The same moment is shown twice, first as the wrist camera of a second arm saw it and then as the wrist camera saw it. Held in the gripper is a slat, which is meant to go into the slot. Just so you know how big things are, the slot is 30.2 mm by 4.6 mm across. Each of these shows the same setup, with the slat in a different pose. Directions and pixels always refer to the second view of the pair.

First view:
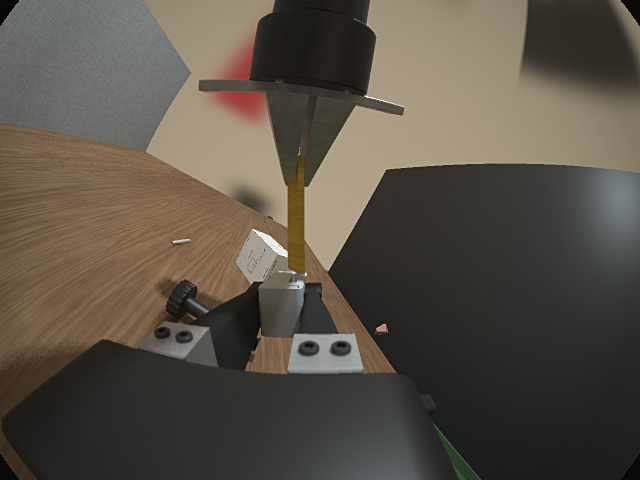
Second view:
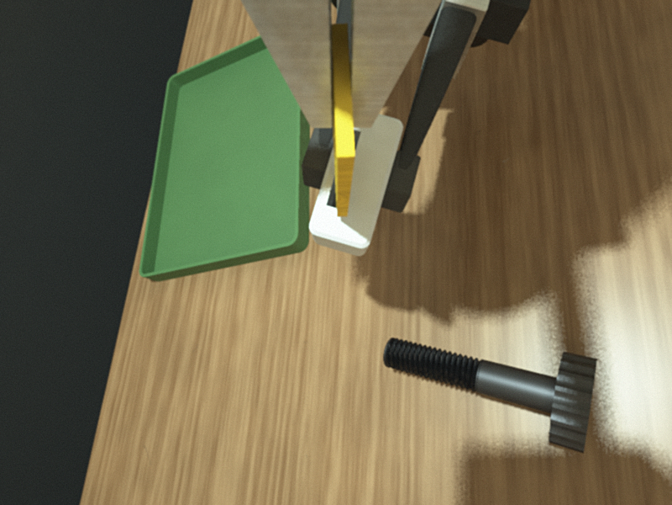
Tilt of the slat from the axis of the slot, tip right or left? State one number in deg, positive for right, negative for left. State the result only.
0
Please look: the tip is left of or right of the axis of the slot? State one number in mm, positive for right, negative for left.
-1.2
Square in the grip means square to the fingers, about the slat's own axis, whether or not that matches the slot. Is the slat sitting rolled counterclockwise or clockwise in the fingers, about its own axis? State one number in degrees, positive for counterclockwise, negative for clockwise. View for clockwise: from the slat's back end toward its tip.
3
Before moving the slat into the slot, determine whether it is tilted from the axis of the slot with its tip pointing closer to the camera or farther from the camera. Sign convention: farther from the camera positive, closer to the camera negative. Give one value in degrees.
0
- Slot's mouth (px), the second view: (343, 168)
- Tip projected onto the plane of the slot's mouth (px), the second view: (340, 179)

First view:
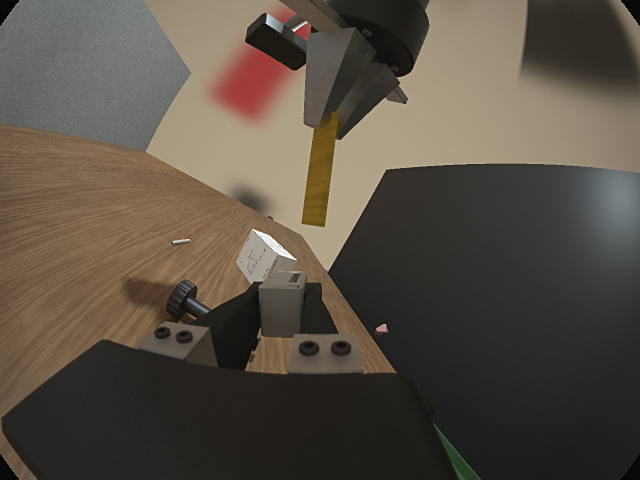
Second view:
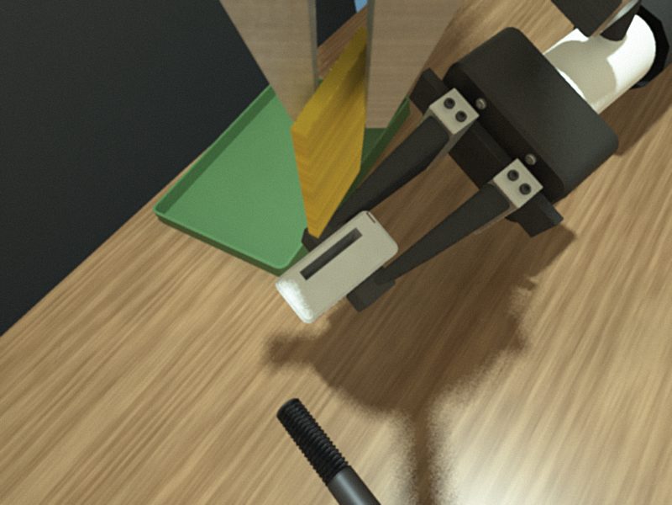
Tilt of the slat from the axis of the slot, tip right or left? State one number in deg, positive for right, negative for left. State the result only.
2
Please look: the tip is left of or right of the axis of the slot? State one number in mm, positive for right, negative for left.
0.3
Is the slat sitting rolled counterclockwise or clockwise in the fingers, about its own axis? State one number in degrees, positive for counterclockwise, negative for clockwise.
-30
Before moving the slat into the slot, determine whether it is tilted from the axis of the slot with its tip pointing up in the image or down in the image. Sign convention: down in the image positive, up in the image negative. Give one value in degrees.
7
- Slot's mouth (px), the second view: (331, 253)
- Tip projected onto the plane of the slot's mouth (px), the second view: (332, 221)

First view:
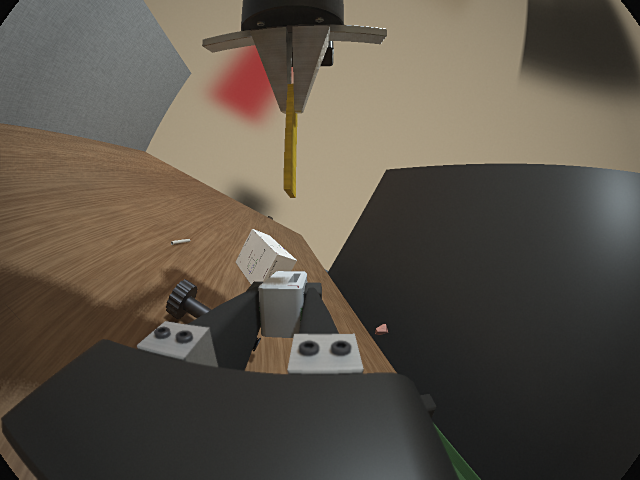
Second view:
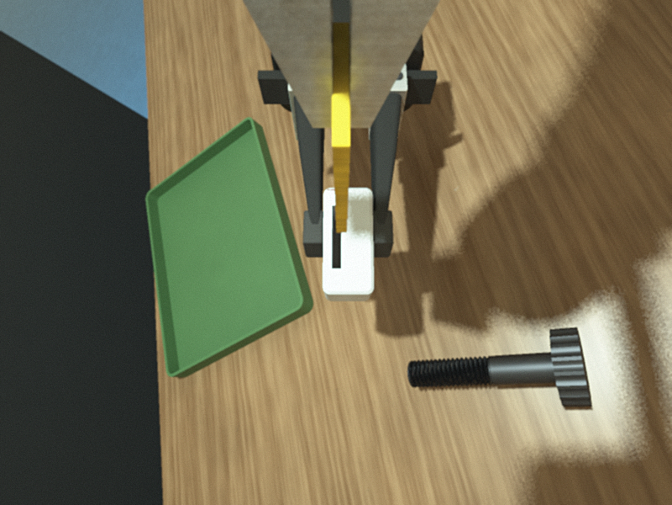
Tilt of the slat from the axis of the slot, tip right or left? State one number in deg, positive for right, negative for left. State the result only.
0
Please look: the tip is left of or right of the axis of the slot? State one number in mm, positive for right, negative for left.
2.5
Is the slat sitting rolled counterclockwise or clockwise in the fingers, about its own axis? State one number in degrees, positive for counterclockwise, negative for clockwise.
0
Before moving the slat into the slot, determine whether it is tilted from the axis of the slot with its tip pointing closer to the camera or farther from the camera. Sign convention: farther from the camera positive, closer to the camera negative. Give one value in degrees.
0
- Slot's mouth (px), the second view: (336, 236)
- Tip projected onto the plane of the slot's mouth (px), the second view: (341, 230)

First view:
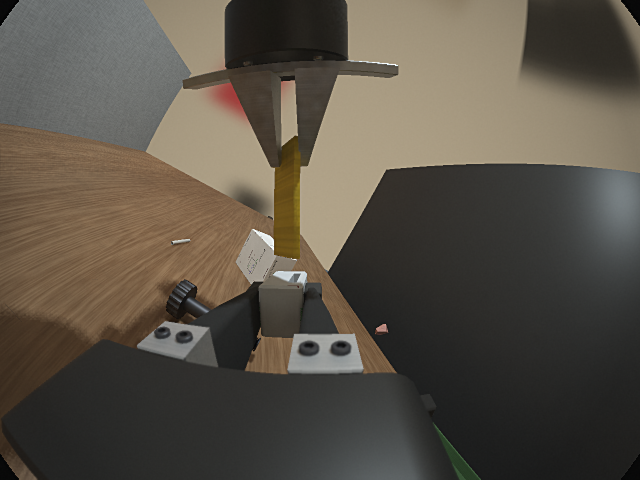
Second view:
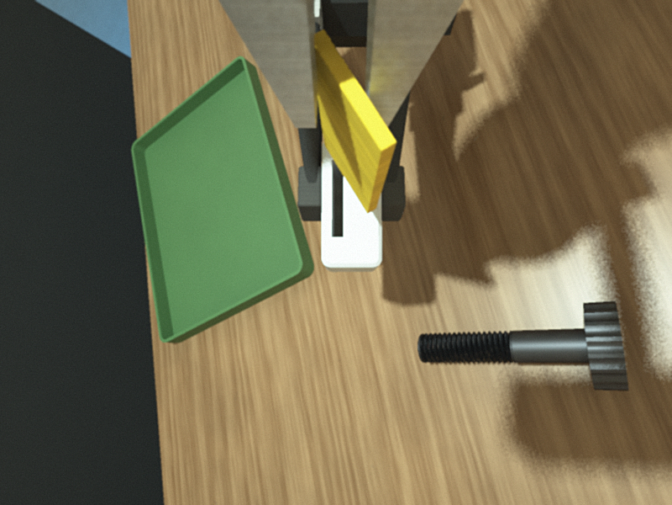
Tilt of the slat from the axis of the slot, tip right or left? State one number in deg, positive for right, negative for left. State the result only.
0
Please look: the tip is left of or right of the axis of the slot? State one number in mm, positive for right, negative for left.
4.7
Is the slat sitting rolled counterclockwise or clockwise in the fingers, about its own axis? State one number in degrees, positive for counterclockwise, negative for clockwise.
31
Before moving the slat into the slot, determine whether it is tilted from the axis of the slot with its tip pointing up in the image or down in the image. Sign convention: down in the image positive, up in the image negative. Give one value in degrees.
0
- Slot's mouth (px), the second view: (337, 198)
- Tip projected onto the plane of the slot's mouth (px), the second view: (349, 186)

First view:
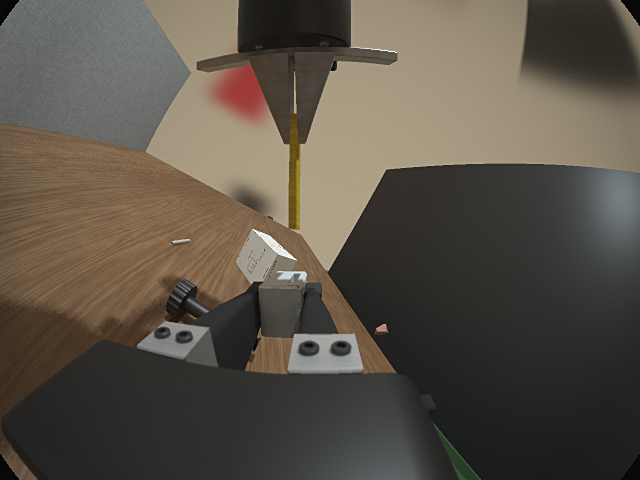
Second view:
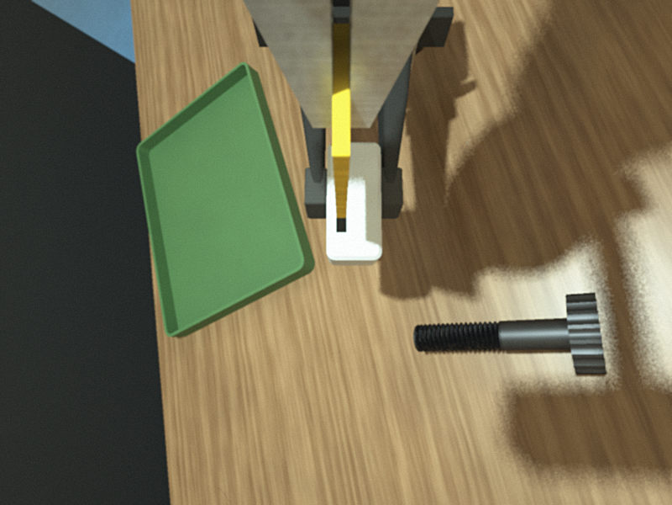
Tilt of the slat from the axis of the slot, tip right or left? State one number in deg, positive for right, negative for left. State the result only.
0
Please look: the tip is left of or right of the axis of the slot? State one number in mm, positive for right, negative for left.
0.0
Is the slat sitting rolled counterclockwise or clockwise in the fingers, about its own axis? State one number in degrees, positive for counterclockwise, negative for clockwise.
0
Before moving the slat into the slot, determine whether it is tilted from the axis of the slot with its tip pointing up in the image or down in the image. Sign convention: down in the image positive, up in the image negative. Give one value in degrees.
0
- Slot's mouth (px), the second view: (341, 196)
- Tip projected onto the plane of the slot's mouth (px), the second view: (341, 196)
